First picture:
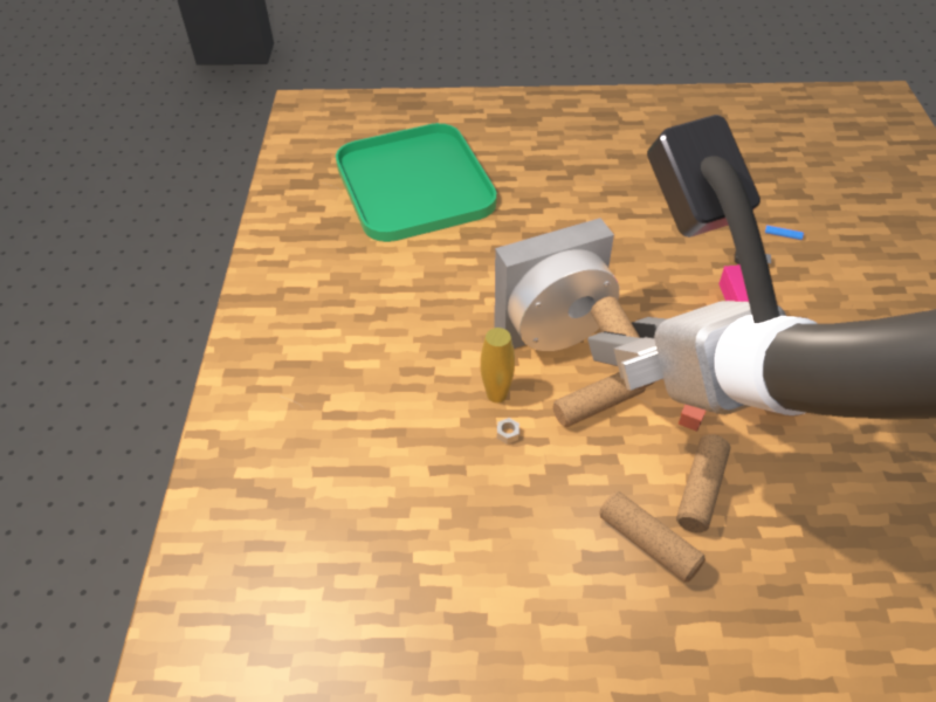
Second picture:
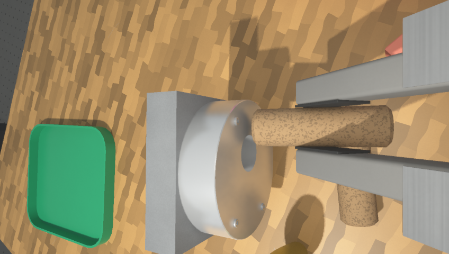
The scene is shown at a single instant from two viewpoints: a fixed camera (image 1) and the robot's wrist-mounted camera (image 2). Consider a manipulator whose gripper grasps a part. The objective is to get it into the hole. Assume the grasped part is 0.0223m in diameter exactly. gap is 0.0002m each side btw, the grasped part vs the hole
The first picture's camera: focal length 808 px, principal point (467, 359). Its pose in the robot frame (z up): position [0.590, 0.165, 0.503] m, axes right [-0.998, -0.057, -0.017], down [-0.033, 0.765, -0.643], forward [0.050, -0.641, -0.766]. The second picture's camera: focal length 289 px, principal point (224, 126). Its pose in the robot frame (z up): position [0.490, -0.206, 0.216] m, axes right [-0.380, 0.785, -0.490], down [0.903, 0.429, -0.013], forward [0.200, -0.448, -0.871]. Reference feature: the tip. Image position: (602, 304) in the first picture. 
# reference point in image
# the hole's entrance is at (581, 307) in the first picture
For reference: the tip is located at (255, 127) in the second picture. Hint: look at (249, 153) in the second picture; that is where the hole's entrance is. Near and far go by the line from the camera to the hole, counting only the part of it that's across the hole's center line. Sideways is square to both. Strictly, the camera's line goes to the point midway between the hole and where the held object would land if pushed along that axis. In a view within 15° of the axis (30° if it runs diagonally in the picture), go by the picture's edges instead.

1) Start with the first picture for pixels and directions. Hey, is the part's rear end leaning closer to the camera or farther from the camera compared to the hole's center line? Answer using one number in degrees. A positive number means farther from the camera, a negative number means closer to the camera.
10

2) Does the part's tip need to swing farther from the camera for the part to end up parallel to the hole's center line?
yes

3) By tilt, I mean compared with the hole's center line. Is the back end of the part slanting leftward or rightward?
It slants leftward.

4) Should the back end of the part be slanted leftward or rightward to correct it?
It should be slanted rightward.
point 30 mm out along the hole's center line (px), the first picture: (600, 334)
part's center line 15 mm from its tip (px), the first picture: (611, 319)
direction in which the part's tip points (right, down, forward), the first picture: [-0.39, -0.81, 0.44]
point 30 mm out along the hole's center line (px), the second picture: (297, 155)
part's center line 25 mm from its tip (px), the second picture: (297, 127)
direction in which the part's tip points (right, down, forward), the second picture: [-0.95, 0.01, 0.32]
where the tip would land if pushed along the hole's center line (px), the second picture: (248, 127)
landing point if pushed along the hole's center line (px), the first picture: (600, 300)
